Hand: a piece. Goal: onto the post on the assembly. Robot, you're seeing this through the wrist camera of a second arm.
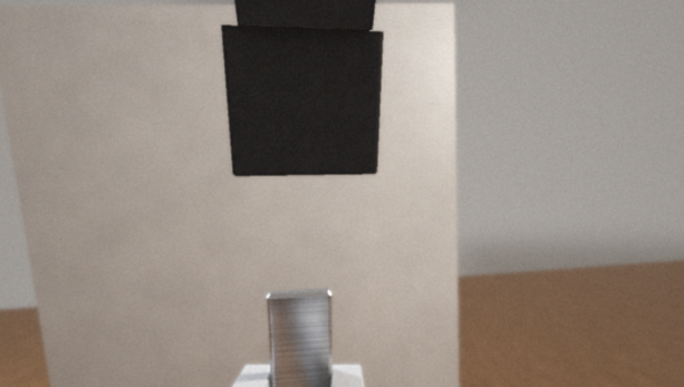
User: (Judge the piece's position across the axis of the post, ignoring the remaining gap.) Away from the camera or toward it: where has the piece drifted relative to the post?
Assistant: Toward it
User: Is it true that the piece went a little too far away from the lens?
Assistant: No
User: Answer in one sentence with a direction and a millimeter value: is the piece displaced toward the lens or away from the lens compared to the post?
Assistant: It is displaced 6.4 mm toward the lens.
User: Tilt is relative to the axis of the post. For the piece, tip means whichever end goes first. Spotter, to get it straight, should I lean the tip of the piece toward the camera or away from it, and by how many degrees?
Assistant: Toward the camera, 2°
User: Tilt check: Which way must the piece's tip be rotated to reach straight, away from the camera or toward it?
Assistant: The tip must be rotated 2° toward the camera.
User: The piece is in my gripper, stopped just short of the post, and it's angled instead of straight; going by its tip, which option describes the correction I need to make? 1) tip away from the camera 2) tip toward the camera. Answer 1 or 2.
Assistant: 2
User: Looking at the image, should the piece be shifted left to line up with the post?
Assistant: Yes
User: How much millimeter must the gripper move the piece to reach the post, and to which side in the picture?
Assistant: 1.4 mm to the left
